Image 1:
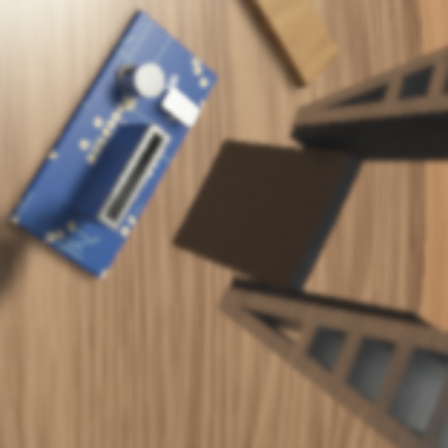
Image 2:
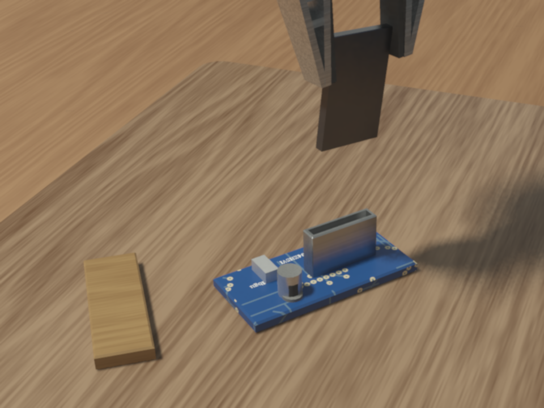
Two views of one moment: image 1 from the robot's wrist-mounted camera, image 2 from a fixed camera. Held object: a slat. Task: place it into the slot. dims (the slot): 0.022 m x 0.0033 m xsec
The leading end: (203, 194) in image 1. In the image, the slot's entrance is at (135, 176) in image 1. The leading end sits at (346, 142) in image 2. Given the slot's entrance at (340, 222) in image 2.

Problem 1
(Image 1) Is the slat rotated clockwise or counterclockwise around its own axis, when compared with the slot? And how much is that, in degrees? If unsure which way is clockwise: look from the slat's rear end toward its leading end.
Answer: counterclockwise, 5°
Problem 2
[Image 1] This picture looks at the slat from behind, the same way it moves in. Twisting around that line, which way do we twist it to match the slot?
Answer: Clockwise.
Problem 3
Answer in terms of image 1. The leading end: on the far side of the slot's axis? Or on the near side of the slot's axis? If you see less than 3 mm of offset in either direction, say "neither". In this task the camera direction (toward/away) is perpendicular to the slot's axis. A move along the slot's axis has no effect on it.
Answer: neither
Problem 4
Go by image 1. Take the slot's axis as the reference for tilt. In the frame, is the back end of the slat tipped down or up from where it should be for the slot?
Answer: down
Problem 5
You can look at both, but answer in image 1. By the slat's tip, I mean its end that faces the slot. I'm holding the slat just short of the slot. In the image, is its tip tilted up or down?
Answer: Up
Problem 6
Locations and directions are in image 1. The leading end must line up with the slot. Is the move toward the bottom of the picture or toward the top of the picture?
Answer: up
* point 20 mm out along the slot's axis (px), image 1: (186, 181)
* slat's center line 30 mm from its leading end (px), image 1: (302, 220)
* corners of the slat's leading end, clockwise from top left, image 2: (315, 148), (371, 133), (377, 137), (321, 152)
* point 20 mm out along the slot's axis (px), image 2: (340, 166)
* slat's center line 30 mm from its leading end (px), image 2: (358, 48)
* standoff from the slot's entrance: 27.4 mm
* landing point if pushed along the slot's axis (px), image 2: (346, 219)
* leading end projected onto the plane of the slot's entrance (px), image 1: (130, 185)
